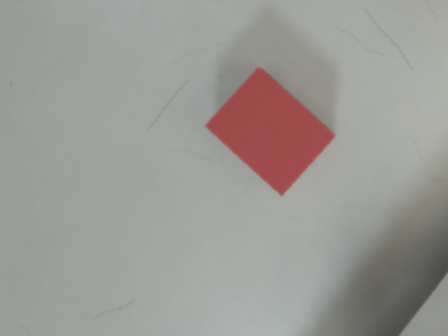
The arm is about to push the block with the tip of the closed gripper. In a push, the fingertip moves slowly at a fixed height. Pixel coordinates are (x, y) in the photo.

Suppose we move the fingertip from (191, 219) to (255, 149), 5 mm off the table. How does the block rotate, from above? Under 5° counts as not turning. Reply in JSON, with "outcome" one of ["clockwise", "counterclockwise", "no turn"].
{"outcome": "no turn"}
